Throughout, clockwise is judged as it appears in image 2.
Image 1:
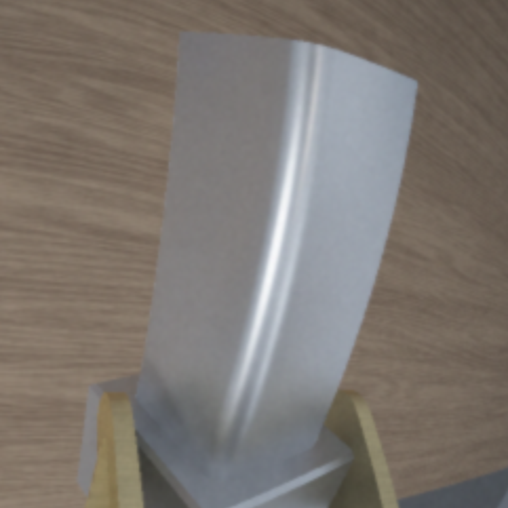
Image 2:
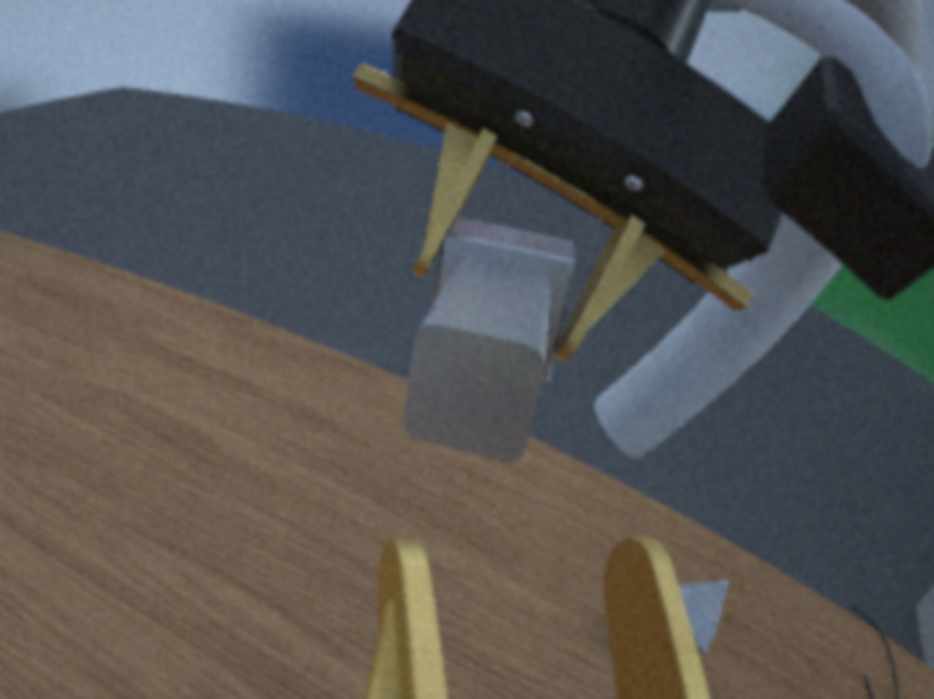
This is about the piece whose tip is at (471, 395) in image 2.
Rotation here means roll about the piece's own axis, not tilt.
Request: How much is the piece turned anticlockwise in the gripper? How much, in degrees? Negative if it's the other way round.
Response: 19
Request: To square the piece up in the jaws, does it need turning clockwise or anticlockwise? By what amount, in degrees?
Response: clockwise, 19°
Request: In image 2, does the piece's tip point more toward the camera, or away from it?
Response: toward
